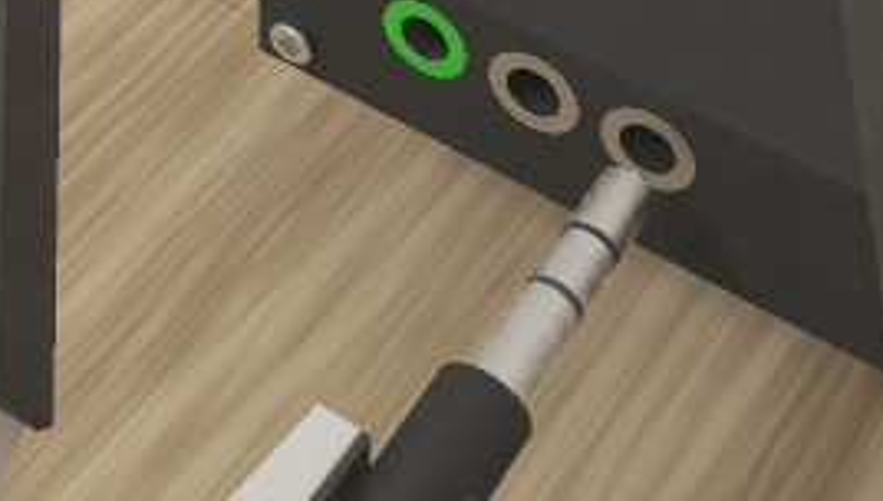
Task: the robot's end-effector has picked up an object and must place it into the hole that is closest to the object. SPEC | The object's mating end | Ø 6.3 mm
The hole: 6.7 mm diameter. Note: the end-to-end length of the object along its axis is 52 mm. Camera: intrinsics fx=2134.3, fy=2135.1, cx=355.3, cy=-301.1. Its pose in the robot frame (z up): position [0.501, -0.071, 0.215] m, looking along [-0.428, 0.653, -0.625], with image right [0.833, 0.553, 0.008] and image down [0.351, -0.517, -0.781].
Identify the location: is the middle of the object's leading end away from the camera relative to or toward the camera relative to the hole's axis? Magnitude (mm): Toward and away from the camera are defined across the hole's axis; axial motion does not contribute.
toward, 0.3 mm
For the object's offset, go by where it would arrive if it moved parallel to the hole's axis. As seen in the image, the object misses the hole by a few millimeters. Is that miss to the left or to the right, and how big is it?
To the right, 0.8 mm
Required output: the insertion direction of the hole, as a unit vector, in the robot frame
[0.00, 1.00, 0.00]
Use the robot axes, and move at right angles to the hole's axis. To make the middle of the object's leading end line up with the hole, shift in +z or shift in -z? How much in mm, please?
-z, 0.1 mm
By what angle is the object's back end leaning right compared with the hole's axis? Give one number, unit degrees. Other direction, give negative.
1
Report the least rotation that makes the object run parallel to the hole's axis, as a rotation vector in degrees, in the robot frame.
[0, 0, -1]
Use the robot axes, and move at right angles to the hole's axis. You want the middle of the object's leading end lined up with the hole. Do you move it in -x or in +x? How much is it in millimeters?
-x, 0.8 mm
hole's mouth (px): (647, 149)
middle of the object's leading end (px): (632, 184)
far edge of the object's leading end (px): (624, 194)
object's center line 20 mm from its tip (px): (536, 325)
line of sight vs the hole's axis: 53 degrees
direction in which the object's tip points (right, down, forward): [0.54, -0.52, 0.66]
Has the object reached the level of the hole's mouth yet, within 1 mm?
no
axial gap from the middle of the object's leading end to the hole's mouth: 5.0 mm
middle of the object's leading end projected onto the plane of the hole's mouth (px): (654, 152)
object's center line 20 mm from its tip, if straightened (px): (533, 324)
